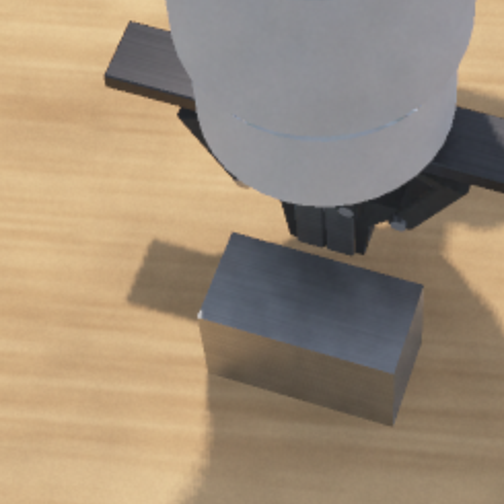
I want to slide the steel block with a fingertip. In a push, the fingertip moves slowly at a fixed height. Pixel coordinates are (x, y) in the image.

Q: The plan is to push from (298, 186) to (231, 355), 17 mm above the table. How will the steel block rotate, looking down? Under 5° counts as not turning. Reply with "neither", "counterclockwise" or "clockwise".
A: counterclockwise
